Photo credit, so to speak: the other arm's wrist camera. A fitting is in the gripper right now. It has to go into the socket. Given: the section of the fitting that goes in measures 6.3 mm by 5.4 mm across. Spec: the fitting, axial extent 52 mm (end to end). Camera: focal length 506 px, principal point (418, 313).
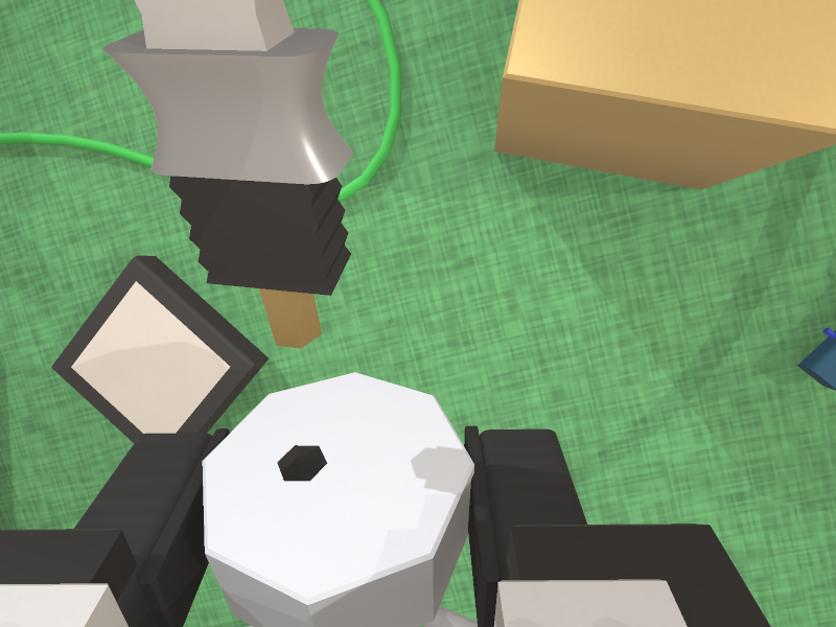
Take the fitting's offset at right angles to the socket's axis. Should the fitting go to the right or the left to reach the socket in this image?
The left
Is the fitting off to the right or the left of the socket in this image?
The right
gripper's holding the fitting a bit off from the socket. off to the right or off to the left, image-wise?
to the right
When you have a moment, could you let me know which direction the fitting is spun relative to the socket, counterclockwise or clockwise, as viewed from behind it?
Clockwise
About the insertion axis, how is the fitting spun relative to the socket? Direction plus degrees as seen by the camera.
CW 9°
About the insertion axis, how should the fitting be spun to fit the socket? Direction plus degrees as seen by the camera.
CCW 9°
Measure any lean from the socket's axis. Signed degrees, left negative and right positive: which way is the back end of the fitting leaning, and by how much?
-3°
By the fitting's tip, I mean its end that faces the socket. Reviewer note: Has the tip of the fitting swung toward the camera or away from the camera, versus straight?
The tip has swung 7° away from the camera.
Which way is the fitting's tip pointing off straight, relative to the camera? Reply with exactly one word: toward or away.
away
